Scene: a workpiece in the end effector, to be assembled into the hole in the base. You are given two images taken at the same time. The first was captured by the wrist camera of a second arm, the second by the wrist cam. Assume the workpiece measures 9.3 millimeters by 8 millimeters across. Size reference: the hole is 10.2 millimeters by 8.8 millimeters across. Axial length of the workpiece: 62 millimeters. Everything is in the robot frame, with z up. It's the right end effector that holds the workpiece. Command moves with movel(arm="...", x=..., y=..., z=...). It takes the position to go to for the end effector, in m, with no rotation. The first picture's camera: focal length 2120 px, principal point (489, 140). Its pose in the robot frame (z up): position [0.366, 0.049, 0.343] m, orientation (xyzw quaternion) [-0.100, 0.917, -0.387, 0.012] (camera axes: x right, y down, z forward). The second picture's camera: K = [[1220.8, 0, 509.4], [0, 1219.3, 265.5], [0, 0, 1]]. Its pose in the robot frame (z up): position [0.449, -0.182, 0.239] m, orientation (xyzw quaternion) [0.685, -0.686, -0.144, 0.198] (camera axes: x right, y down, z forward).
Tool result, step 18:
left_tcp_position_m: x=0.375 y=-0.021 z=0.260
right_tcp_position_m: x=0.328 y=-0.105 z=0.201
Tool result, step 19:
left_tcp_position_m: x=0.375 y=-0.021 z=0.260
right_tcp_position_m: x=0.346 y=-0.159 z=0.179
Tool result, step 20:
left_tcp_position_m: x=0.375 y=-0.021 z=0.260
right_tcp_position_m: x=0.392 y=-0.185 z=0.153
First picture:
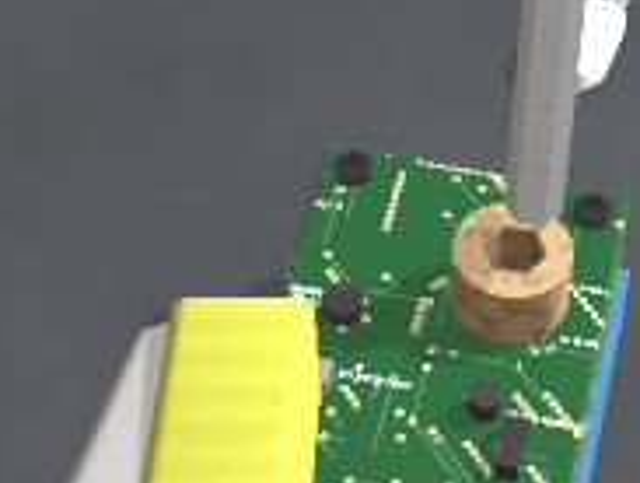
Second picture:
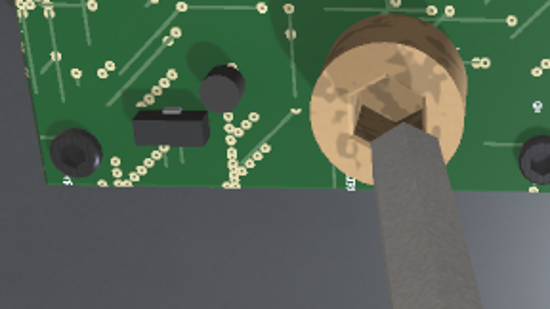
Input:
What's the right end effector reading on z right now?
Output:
0.153
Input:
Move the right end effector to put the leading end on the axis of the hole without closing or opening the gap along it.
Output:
movel(arm="right", x=0.394, y=-0.182, z=0.153)
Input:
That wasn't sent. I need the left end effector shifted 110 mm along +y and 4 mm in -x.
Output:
movel(arm="left", x=0.371, y=0.089, z=0.260)
